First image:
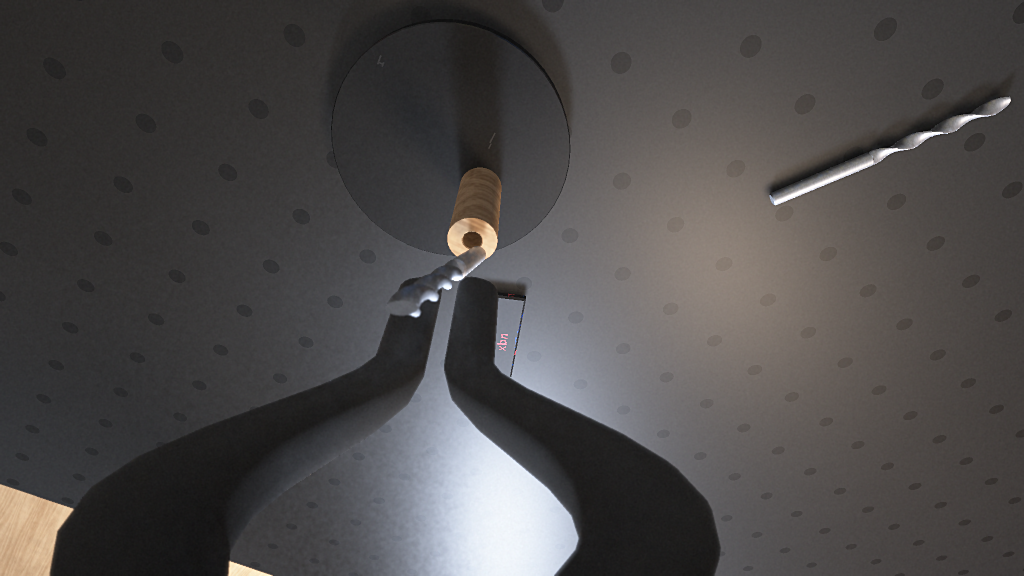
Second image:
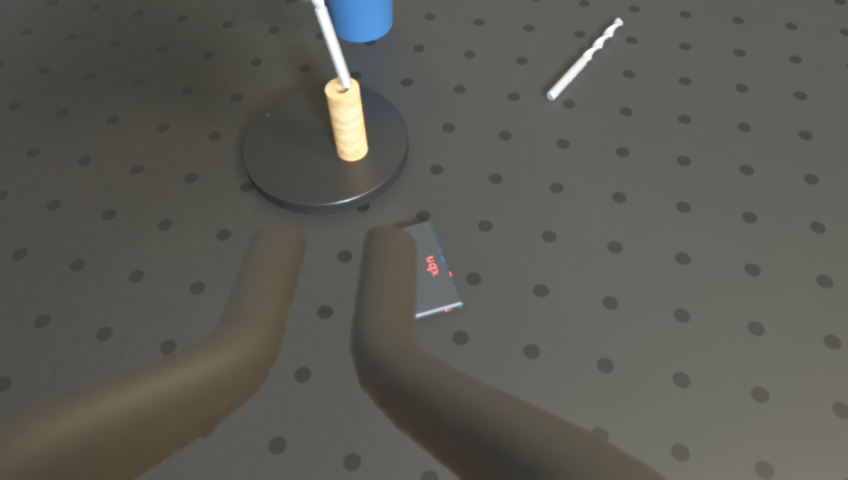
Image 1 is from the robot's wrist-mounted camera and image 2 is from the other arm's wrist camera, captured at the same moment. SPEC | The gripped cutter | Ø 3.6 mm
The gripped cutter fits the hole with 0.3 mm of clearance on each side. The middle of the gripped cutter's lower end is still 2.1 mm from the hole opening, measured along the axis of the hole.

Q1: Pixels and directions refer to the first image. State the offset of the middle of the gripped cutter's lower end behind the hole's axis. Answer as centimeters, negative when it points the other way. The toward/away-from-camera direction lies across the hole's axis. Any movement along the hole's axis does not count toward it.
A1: 0.2
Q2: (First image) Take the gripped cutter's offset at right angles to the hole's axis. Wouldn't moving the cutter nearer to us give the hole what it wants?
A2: Yes
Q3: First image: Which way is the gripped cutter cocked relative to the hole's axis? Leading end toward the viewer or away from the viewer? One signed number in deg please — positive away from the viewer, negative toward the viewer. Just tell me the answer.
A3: 24
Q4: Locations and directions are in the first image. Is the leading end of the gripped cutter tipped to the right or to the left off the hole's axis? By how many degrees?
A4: right, 8°
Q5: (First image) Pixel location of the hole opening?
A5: (472, 240)
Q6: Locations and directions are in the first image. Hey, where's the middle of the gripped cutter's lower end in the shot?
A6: (477, 254)
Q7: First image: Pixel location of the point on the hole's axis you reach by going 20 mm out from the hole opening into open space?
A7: (463, 294)
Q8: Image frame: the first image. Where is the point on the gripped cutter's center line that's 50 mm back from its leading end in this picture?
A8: (415, 298)
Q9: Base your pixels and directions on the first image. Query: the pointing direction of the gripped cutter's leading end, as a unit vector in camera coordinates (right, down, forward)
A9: [0.07, -0.17, 0.98]
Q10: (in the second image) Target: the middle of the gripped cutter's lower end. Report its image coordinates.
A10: (347, 86)
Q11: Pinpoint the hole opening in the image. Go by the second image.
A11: (342, 88)
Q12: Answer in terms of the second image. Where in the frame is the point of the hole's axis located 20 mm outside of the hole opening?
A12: (333, 36)
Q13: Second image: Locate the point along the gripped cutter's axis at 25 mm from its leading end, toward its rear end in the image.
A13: (319, 7)
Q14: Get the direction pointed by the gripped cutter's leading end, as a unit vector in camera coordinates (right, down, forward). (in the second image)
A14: [0.26, 0.81, 0.53]
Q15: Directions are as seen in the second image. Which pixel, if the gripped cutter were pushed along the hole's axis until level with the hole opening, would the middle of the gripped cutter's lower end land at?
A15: (348, 91)
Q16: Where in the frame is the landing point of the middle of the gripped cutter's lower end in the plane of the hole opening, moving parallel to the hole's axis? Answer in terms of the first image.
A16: (478, 249)
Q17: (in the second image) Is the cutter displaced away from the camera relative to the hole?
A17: No
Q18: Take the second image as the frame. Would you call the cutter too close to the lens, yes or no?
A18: Yes
